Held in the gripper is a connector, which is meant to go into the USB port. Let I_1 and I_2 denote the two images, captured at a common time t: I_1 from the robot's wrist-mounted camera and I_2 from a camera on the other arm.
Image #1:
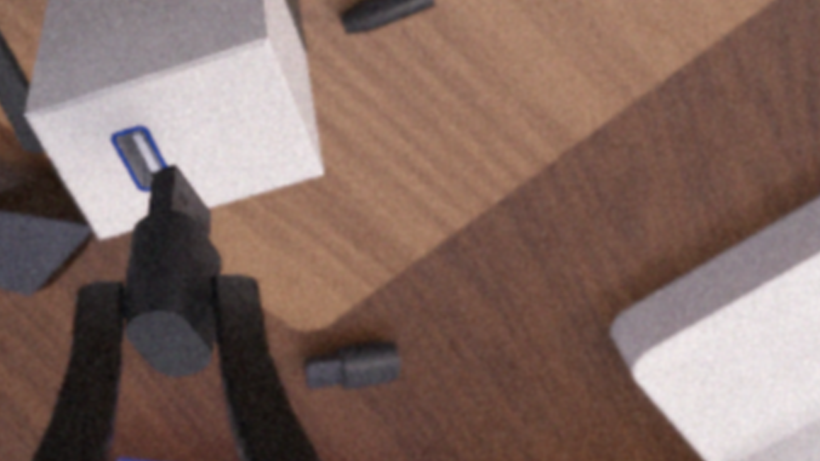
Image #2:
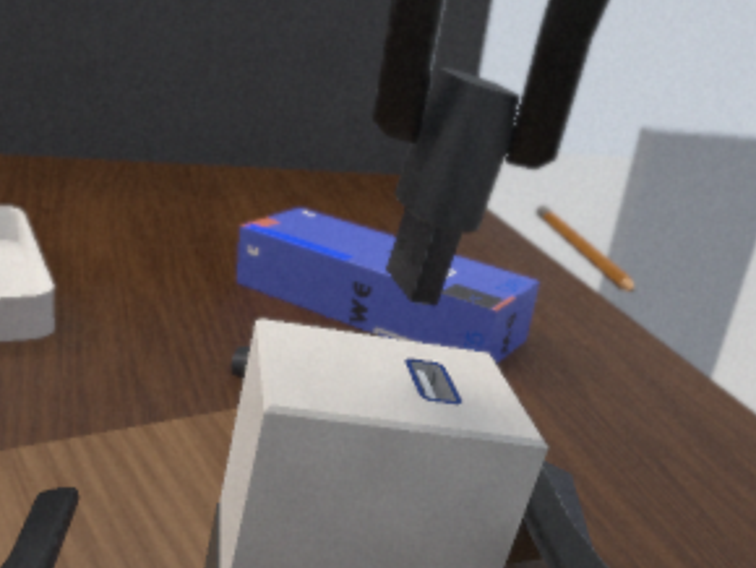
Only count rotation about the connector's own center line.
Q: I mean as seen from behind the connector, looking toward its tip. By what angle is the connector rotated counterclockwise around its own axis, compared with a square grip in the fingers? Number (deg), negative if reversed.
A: 28
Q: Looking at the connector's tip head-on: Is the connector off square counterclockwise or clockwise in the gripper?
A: Clockwise
